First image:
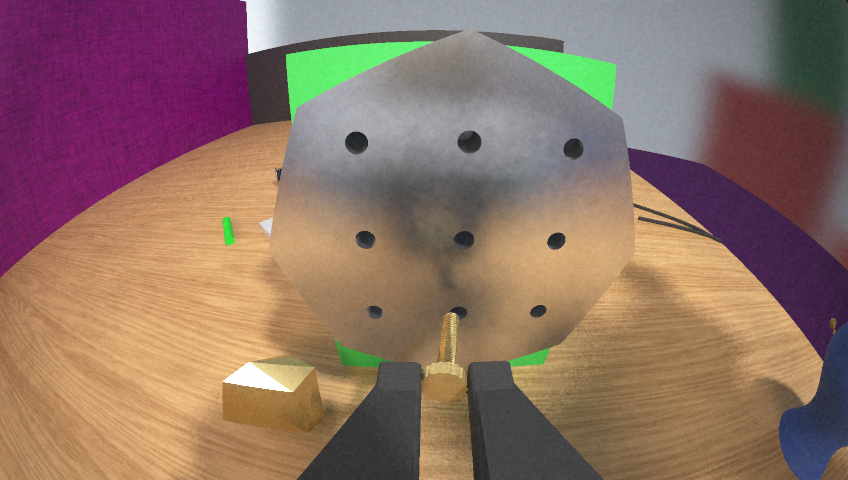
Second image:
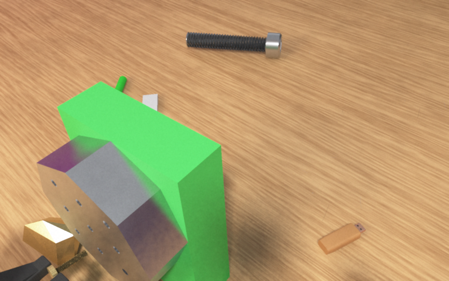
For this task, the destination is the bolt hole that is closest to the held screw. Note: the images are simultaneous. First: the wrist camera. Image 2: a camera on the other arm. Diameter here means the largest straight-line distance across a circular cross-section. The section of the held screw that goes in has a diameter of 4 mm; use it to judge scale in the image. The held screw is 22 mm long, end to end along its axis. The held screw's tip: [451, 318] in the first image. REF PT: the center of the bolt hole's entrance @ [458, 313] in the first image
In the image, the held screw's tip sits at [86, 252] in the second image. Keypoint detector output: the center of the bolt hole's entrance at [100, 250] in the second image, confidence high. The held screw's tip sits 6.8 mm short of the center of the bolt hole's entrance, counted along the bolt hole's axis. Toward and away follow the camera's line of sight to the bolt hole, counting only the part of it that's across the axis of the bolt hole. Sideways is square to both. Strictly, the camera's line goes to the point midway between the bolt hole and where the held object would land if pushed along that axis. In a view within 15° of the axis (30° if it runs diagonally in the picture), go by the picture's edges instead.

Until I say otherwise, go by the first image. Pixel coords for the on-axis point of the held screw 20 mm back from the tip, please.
[444, 379]
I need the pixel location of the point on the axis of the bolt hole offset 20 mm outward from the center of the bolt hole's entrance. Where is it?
[463, 371]
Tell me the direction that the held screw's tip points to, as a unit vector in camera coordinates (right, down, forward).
[0.13, -0.44, 0.89]
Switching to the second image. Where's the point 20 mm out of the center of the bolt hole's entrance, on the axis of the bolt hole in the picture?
[72, 274]
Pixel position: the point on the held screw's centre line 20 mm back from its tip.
[54, 272]
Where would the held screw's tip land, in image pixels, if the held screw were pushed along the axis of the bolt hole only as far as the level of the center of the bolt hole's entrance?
[95, 244]
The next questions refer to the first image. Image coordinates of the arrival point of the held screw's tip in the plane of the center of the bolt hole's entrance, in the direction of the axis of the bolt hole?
[450, 300]
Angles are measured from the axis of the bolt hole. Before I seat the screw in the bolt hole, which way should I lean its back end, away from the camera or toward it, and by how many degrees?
Away from the camera, by 6 degrees.
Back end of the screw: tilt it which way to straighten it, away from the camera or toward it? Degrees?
Away from the camera, 6°
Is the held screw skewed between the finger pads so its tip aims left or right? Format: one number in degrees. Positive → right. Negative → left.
7
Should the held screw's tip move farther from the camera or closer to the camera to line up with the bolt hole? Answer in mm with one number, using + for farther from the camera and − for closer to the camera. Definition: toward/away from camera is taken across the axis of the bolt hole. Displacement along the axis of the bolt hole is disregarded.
4.9
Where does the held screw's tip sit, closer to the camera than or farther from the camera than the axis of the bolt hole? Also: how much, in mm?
closer, 4.9 mm
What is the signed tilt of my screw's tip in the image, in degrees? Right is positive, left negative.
6°
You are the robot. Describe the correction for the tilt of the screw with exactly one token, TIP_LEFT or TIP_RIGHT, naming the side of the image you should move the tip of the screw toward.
TIP_LEFT
